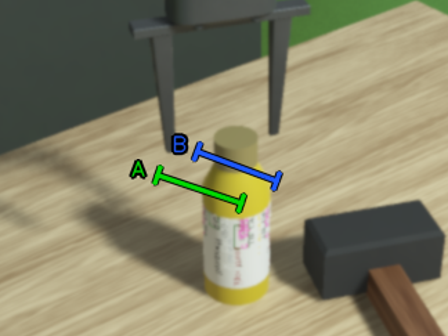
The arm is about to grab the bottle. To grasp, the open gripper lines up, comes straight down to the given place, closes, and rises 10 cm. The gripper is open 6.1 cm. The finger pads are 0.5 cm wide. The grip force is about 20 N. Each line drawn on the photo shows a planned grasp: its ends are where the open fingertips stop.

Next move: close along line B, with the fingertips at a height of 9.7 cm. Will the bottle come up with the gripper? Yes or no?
Yes
